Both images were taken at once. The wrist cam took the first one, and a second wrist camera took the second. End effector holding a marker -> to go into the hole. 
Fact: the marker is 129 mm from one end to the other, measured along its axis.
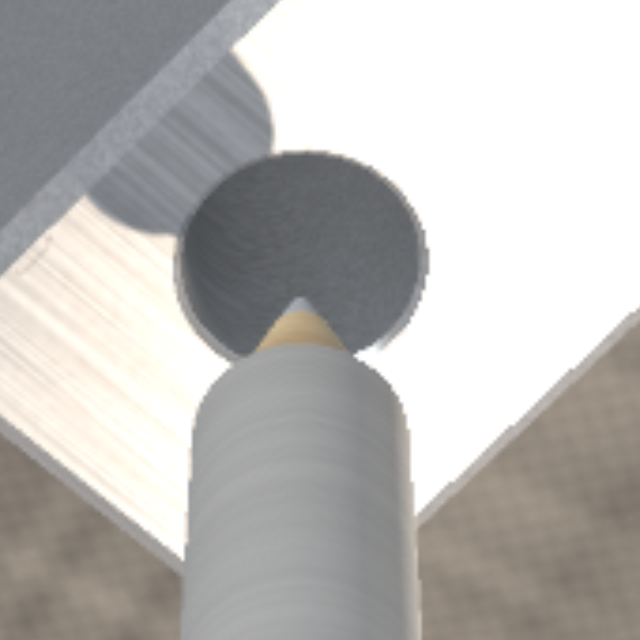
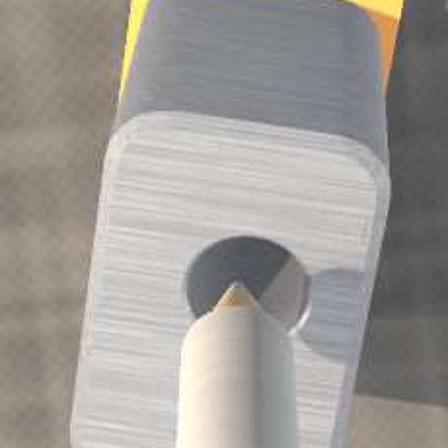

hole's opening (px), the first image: (301, 266)
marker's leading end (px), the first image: (301, 307)
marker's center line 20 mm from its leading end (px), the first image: (301, 475)
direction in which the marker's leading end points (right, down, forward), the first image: [0.00, -0.33, 0.95]
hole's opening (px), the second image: (247, 293)
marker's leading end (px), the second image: (237, 285)
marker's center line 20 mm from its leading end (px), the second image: (237, 373)
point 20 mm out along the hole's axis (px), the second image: (239, 386)
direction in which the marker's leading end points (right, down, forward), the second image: [0.00, -0.33, 0.95]
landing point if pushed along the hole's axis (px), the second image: (237, 280)
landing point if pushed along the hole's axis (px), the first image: (299, 296)
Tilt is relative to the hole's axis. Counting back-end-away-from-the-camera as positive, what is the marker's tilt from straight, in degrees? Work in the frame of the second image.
-2 degrees
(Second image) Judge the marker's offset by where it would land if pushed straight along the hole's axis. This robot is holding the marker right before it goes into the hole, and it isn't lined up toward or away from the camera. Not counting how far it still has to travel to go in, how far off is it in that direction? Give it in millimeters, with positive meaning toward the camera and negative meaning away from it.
+1.7 mm
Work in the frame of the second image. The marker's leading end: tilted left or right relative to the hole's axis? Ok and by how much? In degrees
left, 3 degrees
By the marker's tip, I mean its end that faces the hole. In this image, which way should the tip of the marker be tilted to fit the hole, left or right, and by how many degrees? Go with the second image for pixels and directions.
Right, 3 degrees
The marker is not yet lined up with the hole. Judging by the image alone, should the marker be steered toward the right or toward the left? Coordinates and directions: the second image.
Toward the right
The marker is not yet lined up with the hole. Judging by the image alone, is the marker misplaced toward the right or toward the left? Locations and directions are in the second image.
Toward the left
